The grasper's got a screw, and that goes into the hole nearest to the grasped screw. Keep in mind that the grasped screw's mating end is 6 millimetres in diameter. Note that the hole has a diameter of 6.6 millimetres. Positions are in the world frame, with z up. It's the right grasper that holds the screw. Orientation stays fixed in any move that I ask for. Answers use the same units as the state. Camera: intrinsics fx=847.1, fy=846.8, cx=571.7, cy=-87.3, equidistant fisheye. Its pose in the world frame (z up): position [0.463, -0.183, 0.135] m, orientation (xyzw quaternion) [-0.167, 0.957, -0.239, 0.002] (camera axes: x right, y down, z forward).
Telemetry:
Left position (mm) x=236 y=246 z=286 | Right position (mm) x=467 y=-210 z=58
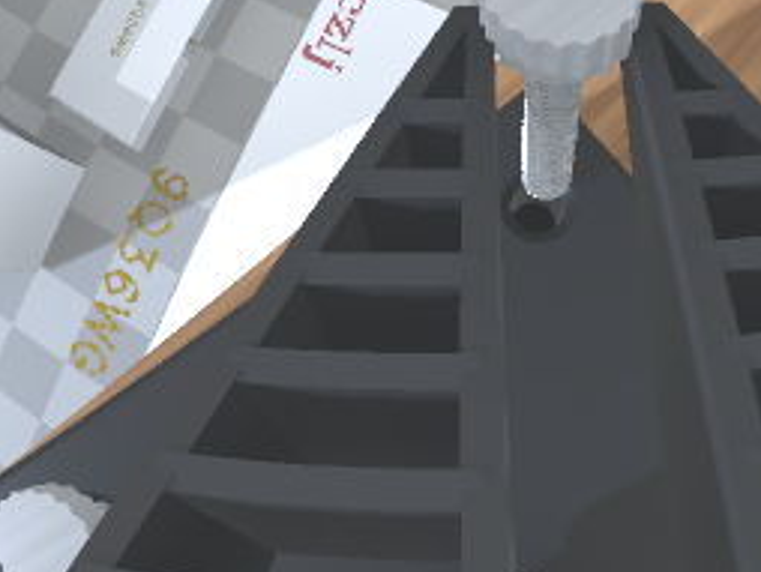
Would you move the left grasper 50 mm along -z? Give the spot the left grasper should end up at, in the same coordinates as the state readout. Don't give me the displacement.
x=236 y=246 z=236
